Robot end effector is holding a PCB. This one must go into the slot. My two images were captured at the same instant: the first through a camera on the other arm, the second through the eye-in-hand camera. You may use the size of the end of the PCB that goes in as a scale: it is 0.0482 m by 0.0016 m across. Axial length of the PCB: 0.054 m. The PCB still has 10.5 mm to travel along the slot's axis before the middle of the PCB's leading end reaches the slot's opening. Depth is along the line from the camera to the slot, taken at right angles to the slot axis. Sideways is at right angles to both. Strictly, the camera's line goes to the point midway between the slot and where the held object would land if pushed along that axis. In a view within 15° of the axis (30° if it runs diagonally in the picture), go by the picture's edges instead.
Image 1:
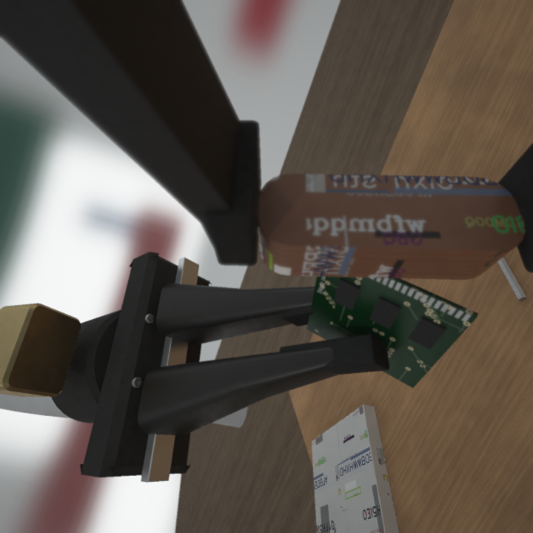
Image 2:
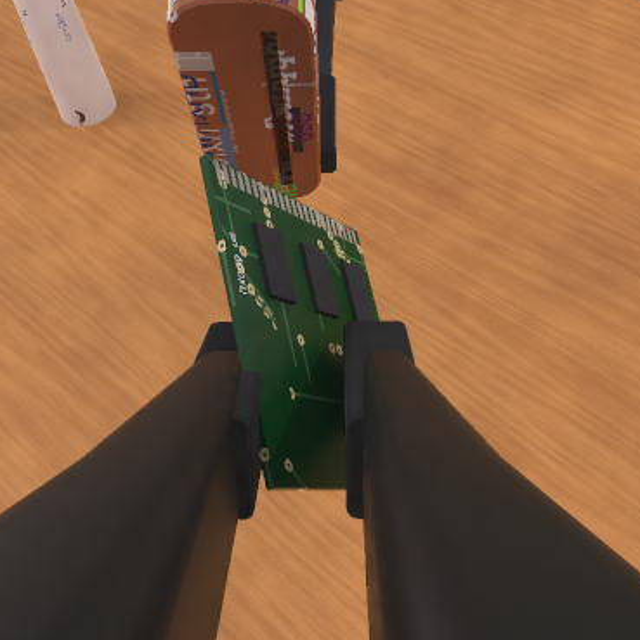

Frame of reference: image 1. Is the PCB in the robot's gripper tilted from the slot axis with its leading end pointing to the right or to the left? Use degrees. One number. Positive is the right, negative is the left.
-7

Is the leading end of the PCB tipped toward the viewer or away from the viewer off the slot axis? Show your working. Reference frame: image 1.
Leading end at [394, 277]
30 mm back along its center line: [370, 327]
If it were straight, that would be at [369, 311]
The difference has a component of 13.0 px toward the viewer
At about 2.42 px/mm, that's 13.0 / 2.42 = 5.4 mm
Its rear end leans asin(5.4 / 30) = 10° that way, so its leading end points away from the viewer
Final answer: Away

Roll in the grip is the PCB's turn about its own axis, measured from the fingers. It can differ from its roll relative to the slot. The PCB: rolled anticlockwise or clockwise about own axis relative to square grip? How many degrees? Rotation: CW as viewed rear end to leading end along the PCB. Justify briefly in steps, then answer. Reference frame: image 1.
Across its leading end, its midline runs from [324, 246] to [476, 314]
Square in the fingers, that would run from [316, 275] to [473, 279]
So it's rolled about 31° anticlockwise
Final answer: Anticlockwise, 31°

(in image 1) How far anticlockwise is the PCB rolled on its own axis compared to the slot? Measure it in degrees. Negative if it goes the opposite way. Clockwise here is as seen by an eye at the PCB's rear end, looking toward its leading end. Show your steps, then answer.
Across its leading end, its midline runs from [324, 246] to [476, 314]
Matched to the slot, that would run from [316, 275] to [473, 279]
So it's rolled about 31° anticlockwise
Final answer: 31

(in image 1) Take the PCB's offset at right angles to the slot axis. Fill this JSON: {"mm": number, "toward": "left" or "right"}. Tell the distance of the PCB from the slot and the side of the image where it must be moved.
{"mm": 7.8, "toward": "left"}

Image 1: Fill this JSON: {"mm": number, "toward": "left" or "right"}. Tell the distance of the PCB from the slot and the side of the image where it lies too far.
{"mm": 7.8, "toward": "right"}
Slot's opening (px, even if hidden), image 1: [374, 256]
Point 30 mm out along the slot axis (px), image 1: [351, 297]
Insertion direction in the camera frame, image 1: [-0.01, -0.46, -0.89]
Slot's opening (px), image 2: [279, 122]
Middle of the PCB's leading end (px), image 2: [287, 198]
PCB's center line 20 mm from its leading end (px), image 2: [311, 299]
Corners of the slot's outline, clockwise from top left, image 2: [259, 34], [275, 33], [293, 186], [281, 186]
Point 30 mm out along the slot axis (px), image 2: [276, 281]
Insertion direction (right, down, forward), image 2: [-0.01, -0.95, 0.30]
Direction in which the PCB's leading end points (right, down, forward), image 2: [-0.23, -0.93, 0.29]
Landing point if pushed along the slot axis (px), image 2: [288, 147]
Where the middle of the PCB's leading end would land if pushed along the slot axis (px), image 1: [406, 260]

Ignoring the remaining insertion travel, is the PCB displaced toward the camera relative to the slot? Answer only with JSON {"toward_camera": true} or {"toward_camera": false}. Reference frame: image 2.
{"toward_camera": false}

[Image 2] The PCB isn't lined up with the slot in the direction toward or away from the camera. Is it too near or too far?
Too far
